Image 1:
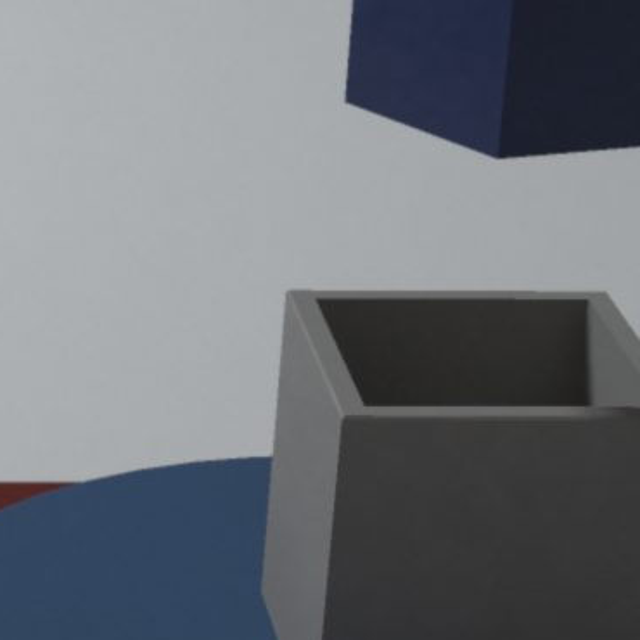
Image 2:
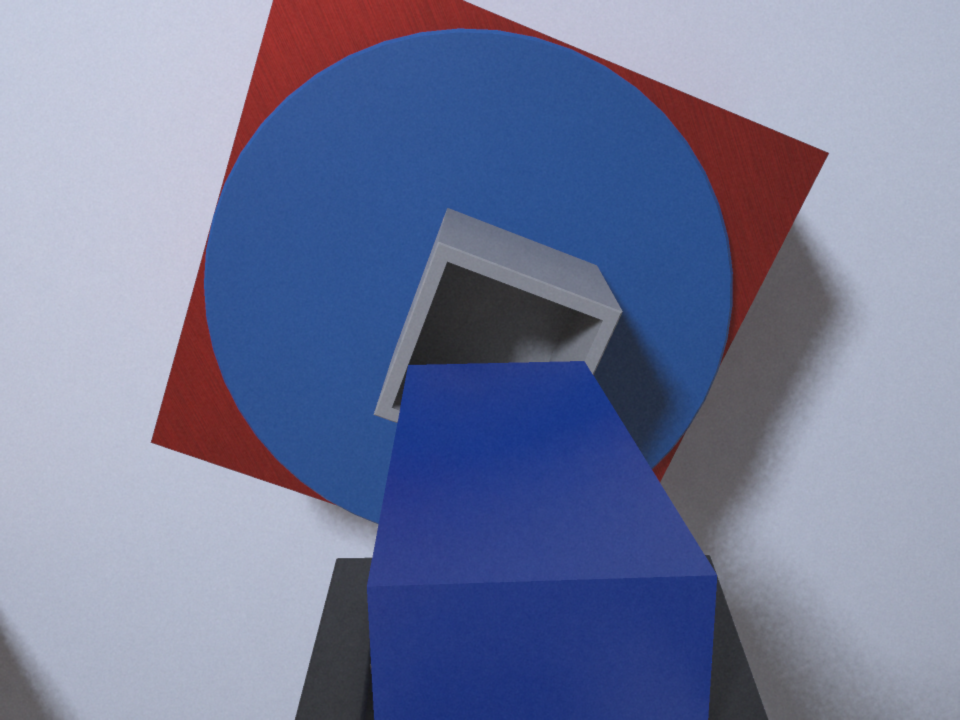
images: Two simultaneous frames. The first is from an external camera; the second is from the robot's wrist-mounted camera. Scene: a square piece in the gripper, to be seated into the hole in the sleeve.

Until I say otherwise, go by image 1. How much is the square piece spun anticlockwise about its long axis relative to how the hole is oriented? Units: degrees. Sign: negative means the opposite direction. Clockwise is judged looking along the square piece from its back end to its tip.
22

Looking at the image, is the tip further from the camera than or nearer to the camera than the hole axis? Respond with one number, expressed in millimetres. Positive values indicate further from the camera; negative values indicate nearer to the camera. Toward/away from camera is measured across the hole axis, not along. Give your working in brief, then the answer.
Image 1: tip at (531, 120), hole at (481, 350)
Image 2: tip at (497, 446), hole at (495, 364)
Let g be the gap along the axis, d the offset away from image 1's camera, and s the offset to the right in image 1
s ≈ 3.2 mm
In image 1 it looks 30.5 mm out along the axis: 0.93 g + 0.36 d = 30.5
In image 2 it looks 16.6 mm out along the axis: 0.34 g - 0.75 d + 0.57 s = 16.6
Solving: g = 34.4 mm, d = -4.1 mm
Answer: -4.1

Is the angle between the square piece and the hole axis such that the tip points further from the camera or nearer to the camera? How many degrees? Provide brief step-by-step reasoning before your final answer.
Tip at (531, 120)
10 mm back along its center line: (539, 45)
If it were straight, that would be at (540, 46)
The difference has a component of 2.0 px further from the camera
At about 2.13 px/mm, that's 2.0 / 2.13 = 0.9 mm
Its back end leans asin(0.9 / 10) = 5° that way, so its tip points nearer to the camera
Answer: 5° nearer

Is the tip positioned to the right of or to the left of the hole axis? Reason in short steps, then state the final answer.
Tip at (531, 120), hole at (481, 350)
Gap along the axis ≈ 34.4 mm
Pushed straight in, it lands at (503, 363)
Its miss has a component of 23.8 px to the right
Scale that way ≈ 7.48 px/mm
Offset = 23.8 / 7.48 = 3.2 mm
Answer: Right
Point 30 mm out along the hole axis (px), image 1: (504, 141)
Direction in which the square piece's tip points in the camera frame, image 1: [-0.02, 0.94, 0.34]
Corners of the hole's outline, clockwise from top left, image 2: (447, 261), (603, 320), (539, 460), (391, 407)
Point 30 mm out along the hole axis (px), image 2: (496, 414)
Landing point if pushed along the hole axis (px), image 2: (495, 385)
